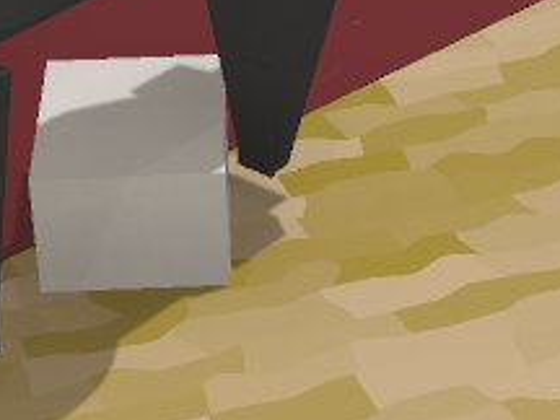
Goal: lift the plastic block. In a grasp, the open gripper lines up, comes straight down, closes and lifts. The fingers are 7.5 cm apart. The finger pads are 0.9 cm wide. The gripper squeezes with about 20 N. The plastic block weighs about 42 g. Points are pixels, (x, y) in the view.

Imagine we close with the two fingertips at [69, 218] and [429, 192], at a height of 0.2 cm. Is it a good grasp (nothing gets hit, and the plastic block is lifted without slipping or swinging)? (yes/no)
no
